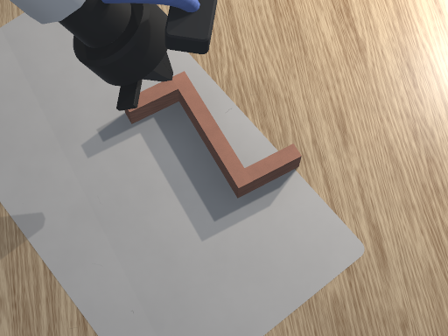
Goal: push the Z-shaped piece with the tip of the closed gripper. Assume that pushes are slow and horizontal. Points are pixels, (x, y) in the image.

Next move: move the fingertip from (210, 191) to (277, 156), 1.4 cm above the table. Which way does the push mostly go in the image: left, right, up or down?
right

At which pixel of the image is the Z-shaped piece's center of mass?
(210, 133)

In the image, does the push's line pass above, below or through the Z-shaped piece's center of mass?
Below it

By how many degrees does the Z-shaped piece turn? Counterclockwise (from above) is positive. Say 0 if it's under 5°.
32
